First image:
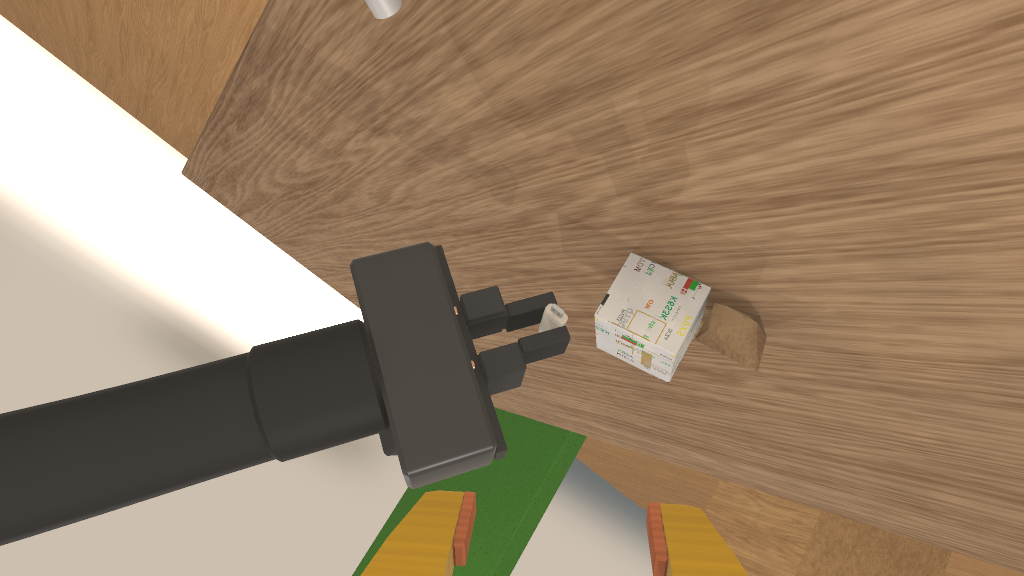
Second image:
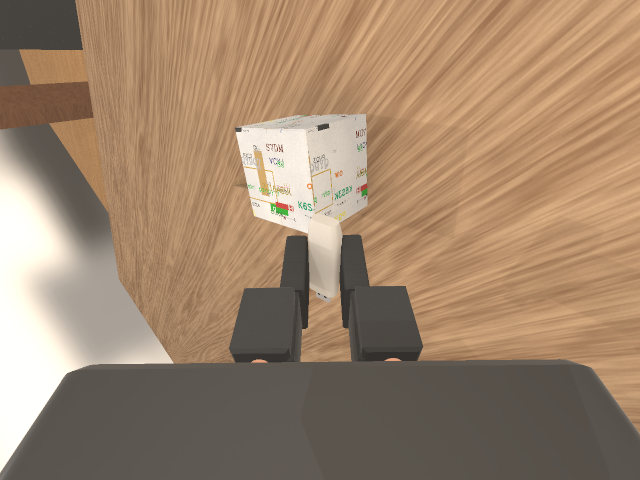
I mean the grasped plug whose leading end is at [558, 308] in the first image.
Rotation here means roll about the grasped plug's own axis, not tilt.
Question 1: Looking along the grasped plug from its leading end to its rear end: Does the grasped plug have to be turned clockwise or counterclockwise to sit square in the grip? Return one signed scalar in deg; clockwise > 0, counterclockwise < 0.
31
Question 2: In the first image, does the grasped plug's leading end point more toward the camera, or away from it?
toward
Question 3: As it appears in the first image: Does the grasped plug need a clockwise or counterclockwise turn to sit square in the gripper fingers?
clockwise
